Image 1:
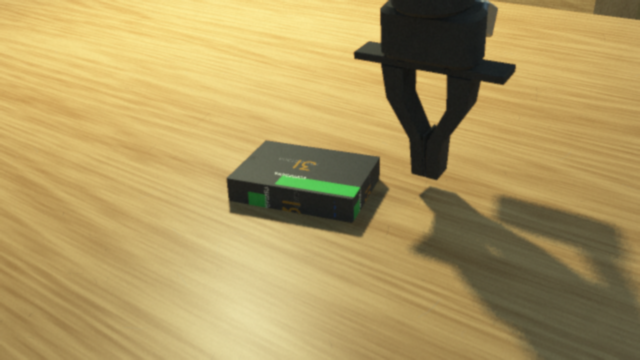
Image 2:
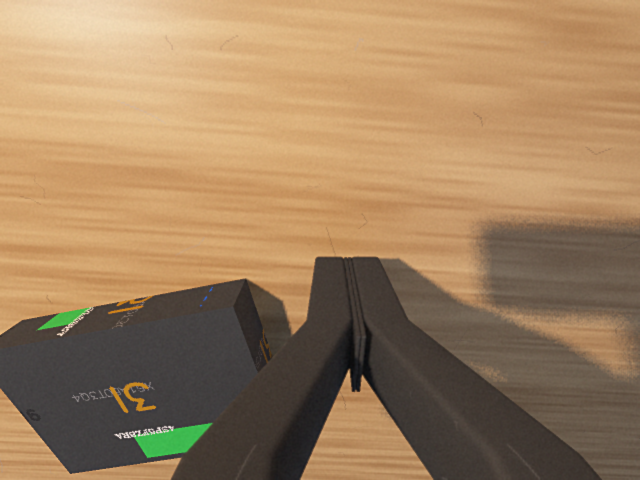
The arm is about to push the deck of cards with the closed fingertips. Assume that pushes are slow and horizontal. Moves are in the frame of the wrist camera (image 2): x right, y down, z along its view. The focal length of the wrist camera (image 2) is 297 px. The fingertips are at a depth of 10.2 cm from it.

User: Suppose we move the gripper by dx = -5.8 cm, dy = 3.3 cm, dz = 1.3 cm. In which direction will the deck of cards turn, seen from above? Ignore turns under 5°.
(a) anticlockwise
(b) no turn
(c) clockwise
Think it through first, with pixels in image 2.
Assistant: The push goes from (346, 280) to (191, 362).
In image 2, it goes mostly left.
The center of mass is at (153, 381). Projected to the push's height, it's at (148, 389).
The push's line passes through the center of mass.
Pushing left, through the center of mass, slides it with almost no turn.
Answer: b

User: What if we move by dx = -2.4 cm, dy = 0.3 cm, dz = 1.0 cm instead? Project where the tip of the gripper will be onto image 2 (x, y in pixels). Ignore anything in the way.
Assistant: (278, 285)

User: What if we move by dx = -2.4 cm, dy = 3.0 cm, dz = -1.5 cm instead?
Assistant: (268, 390)
